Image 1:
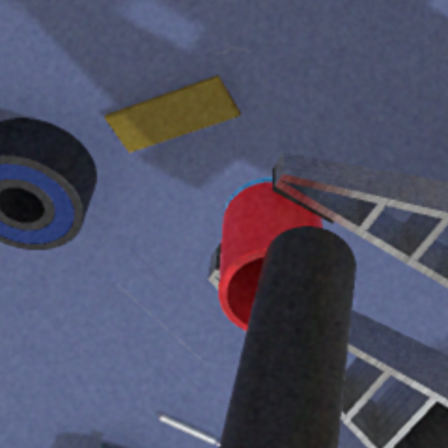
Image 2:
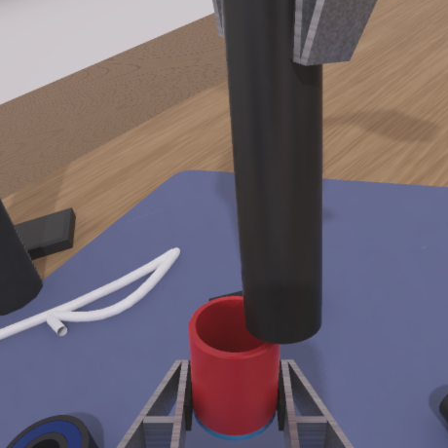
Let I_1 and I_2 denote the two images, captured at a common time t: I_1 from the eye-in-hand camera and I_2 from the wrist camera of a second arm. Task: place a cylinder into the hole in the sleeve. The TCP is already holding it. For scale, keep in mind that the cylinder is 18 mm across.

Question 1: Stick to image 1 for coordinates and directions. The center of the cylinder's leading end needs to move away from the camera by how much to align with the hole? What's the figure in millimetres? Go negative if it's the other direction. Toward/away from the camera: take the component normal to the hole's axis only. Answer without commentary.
8.5
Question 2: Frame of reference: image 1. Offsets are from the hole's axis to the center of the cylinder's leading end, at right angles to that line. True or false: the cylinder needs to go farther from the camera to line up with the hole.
True
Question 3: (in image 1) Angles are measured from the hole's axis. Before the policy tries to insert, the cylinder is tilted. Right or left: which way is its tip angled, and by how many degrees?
Right, 8 degrees
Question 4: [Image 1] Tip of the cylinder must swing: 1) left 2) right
1
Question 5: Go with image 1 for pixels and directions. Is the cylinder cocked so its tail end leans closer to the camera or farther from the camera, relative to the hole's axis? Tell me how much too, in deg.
1° closer
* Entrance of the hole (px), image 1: (273,294)
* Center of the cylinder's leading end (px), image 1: (309,265)
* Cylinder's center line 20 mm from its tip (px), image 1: (299,328)
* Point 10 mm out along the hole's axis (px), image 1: (273,325)
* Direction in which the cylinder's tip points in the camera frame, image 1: [0.14, -0.54, 0.83]
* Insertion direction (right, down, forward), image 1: [0.00, -0.55, 0.84]
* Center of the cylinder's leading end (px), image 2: (283,320)
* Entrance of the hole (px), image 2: (234,324)
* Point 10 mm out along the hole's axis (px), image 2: (235,290)
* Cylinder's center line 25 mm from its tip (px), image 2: (279,222)
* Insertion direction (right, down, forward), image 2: [0.00, 0.85, 0.52]
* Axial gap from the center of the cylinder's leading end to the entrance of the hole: 2.3 mm
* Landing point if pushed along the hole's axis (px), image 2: (282,328)
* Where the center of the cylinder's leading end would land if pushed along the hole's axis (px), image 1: (309,258)
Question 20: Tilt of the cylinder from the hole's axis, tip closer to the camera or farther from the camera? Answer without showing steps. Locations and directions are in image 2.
Closer
